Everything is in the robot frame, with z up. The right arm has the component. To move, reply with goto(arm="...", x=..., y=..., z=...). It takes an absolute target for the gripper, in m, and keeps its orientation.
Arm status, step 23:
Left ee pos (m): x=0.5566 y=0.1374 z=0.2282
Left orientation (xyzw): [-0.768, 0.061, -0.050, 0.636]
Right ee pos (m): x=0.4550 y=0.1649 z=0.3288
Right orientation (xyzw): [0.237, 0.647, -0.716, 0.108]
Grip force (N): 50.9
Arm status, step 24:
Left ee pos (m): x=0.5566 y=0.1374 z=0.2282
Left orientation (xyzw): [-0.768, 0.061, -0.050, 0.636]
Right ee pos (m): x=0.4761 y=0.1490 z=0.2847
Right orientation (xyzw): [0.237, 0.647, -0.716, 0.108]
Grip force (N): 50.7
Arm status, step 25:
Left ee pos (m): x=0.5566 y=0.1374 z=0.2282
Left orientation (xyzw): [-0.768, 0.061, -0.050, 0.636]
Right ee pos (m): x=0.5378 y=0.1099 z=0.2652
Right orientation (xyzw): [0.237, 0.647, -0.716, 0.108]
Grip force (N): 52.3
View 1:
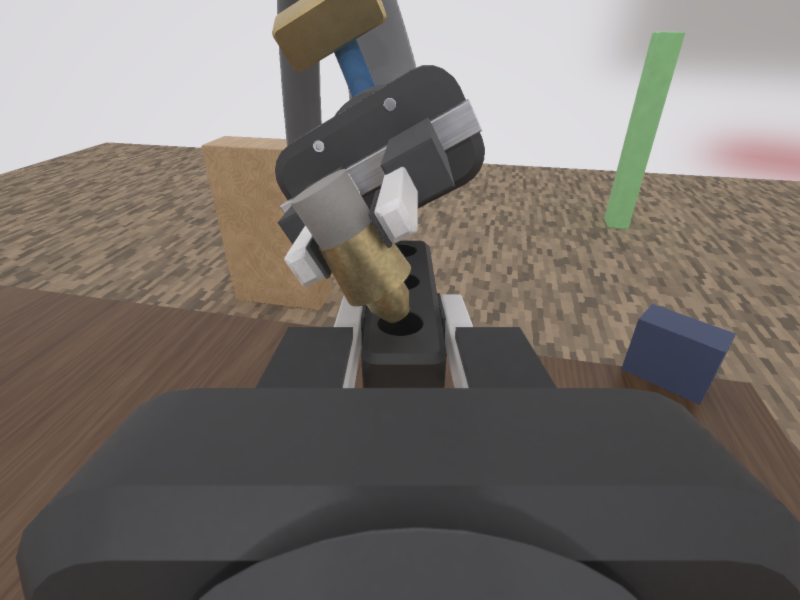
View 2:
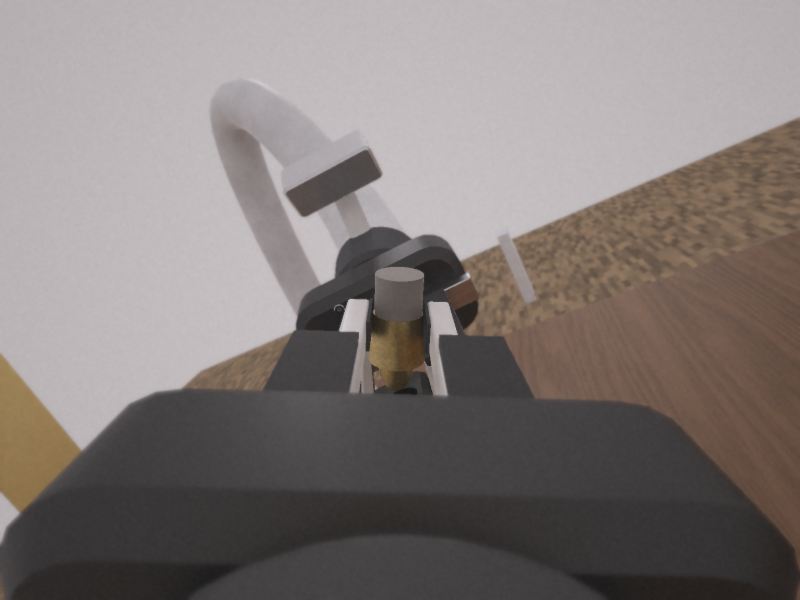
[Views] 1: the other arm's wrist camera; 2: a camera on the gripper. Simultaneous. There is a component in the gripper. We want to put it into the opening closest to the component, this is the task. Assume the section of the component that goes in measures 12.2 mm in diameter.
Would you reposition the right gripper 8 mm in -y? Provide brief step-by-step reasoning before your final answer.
Now at x=0.5378 y=0.1099 z=0.2652
Move by x=0.0000 y=-0.0080 z=0.0000
x: 0.5378 + 0.0000 = 0.5378
y: 0.1099 - 0.0080 = 0.1019
z: 0.2652 + 0.0000 = 0.2652
Final answer: goto(arm="right", x=0.5378, y=0.1019, z=0.2652)
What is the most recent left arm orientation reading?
[-0.768, 0.061, -0.050, 0.636]
